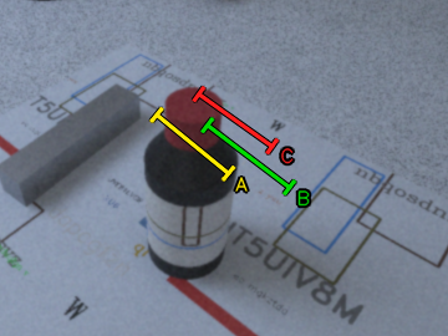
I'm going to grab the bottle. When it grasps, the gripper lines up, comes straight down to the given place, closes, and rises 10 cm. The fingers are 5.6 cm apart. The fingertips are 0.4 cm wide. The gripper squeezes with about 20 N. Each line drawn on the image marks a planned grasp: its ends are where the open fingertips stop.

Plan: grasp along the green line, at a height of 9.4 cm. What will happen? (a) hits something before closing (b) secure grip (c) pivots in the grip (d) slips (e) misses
a
